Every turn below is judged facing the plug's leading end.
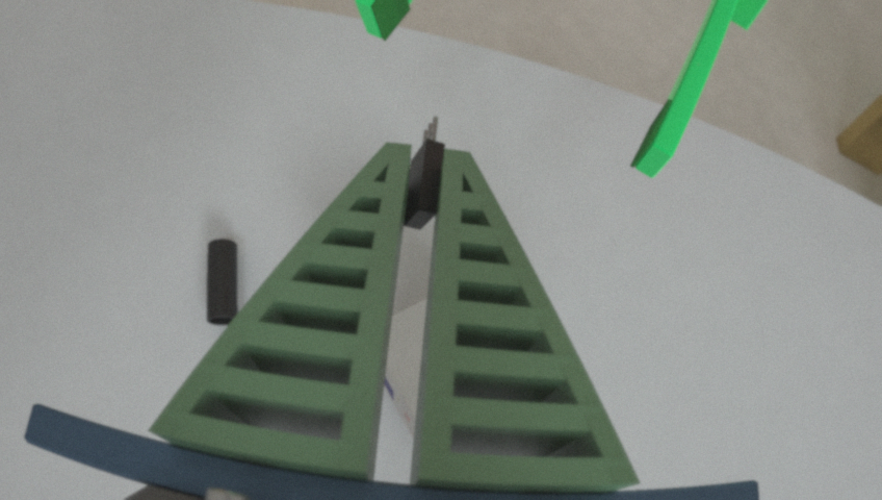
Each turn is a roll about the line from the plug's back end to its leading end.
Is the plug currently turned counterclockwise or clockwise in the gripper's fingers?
Counterclockwise
